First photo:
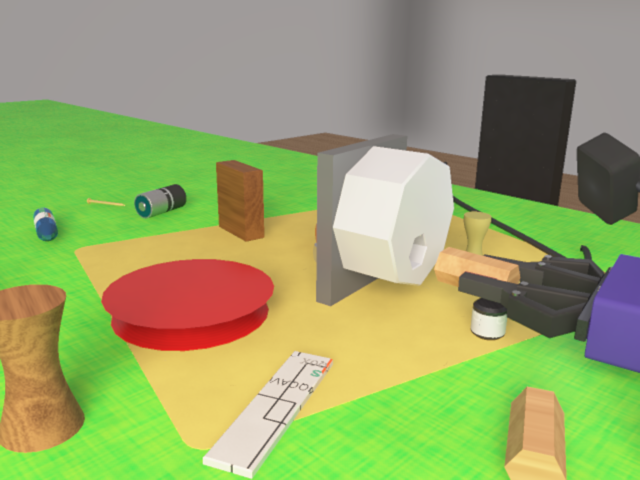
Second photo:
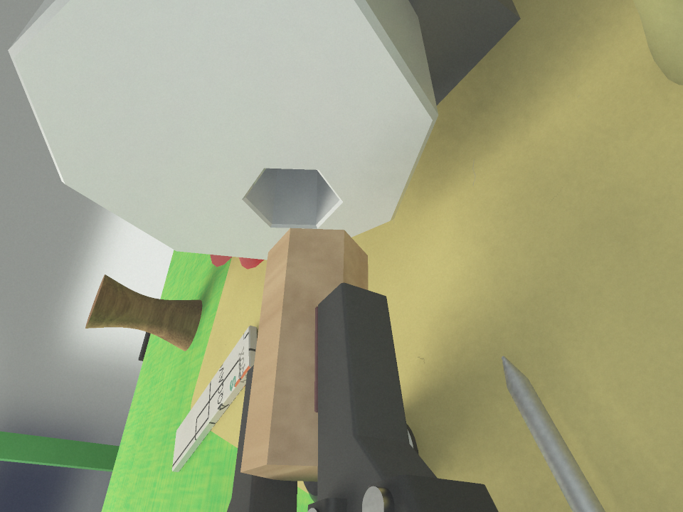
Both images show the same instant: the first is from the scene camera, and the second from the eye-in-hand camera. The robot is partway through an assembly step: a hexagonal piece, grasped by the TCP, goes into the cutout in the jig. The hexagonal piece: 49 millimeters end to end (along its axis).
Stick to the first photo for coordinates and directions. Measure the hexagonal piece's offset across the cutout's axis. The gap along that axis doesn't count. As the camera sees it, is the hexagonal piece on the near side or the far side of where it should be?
the far side
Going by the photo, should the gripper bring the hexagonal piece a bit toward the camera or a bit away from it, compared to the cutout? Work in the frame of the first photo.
A bit toward the camera, 5.8 mm.
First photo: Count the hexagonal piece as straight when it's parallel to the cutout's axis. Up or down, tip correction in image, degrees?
Down 1.8°
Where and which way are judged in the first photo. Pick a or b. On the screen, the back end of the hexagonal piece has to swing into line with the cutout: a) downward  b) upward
b
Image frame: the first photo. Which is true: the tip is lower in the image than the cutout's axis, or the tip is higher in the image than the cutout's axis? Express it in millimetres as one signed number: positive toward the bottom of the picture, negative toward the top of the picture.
4.0
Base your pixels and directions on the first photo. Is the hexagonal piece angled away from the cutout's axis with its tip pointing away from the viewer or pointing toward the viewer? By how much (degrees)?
Away, 3.6 deg
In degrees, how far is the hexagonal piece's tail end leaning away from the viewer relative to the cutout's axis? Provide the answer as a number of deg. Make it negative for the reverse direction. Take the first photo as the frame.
-3.6
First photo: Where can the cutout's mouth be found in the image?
(418, 251)
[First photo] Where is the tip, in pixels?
(443, 263)
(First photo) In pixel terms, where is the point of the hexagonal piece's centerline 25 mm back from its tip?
(476, 273)
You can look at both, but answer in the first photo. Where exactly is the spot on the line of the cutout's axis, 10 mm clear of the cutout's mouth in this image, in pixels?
(431, 254)
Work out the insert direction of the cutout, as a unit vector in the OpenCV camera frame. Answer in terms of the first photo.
[-0.80, -0.21, 0.56]
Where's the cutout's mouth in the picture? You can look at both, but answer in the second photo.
(292, 200)
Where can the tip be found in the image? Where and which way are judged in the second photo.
(318, 253)
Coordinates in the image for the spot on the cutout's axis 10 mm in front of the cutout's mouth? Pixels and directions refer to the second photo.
(290, 229)
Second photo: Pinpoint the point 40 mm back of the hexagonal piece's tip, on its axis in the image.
(308, 422)
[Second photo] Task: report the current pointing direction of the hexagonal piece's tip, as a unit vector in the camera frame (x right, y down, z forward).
[0.02, -0.84, 0.54]
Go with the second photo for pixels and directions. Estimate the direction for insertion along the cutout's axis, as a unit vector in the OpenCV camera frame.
[-0.01, -0.81, 0.59]
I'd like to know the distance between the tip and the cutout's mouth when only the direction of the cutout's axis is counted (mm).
17.6 mm
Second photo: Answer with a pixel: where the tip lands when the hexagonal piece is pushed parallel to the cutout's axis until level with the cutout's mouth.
(319, 200)
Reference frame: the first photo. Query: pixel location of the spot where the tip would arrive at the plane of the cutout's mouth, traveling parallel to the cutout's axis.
(420, 258)
